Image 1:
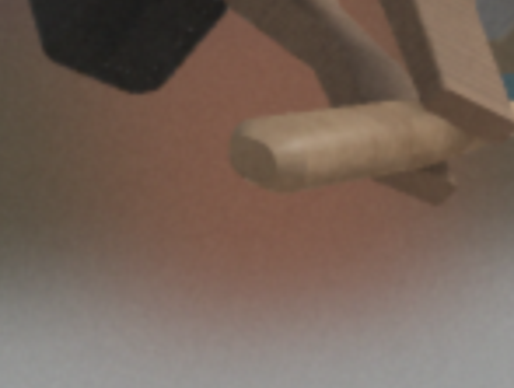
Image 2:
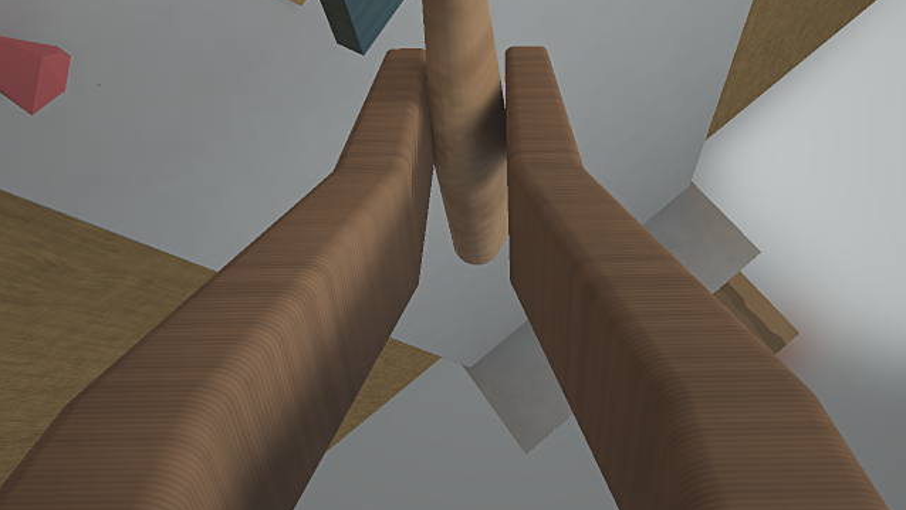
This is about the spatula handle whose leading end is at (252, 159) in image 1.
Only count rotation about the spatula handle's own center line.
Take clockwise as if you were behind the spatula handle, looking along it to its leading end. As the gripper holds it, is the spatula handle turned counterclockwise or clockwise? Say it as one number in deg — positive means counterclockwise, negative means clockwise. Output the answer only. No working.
-29
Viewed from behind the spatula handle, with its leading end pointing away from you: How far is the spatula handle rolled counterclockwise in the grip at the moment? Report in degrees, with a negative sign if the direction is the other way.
-29
